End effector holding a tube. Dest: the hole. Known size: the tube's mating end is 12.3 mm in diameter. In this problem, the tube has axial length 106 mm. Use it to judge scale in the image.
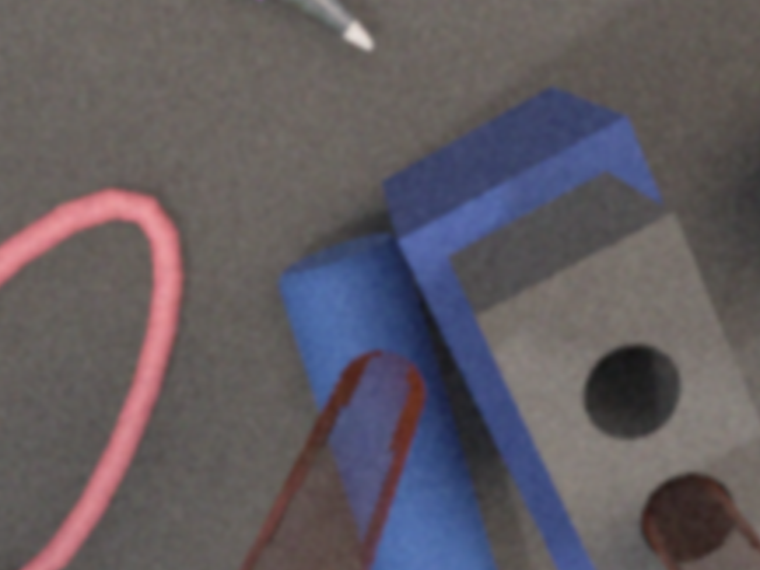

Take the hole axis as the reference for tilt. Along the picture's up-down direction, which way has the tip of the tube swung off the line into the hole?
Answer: Upward

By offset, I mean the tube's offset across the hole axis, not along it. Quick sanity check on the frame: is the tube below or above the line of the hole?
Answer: Above

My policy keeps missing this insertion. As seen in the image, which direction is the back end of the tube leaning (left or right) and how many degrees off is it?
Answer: Left, 8.4 degrees

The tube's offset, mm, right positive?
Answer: -35.0 mm
